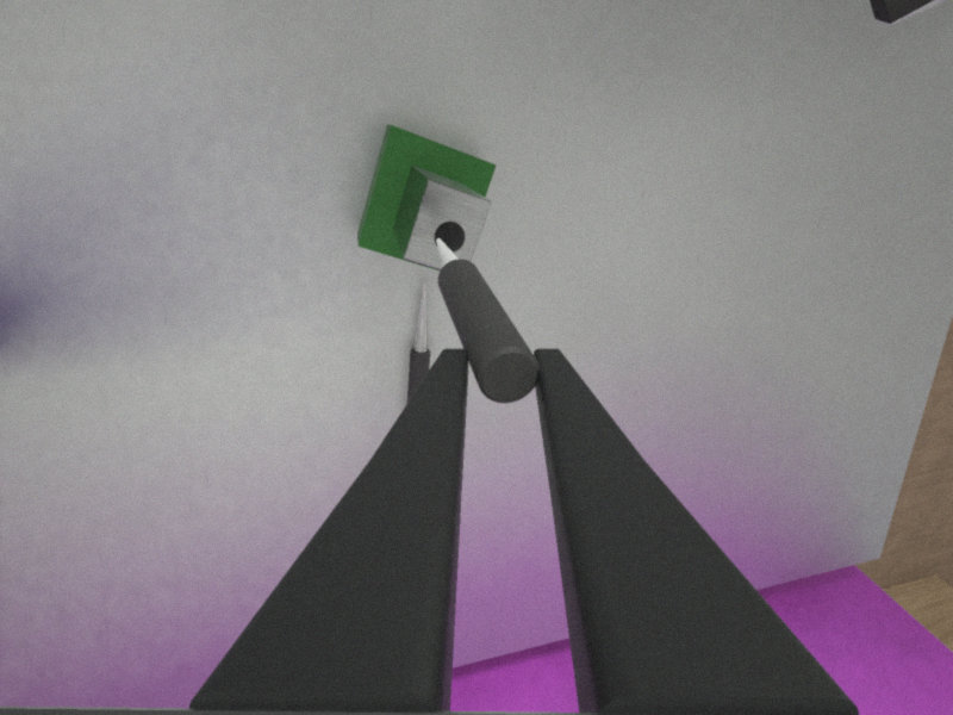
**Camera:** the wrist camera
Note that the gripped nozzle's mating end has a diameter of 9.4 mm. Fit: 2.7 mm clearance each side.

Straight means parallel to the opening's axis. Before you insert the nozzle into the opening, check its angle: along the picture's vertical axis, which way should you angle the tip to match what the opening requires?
Down
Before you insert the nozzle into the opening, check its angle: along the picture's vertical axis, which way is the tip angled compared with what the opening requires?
Up
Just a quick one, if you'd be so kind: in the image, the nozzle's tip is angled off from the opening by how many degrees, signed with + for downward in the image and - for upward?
-3°
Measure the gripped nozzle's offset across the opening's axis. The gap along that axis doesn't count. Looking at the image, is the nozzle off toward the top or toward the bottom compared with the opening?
It's off toward the top of the image.
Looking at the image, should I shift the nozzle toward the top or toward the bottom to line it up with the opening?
Shift it toward the bottom of the image.
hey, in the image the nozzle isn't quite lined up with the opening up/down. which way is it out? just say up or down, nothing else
up
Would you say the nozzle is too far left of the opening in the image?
Yes
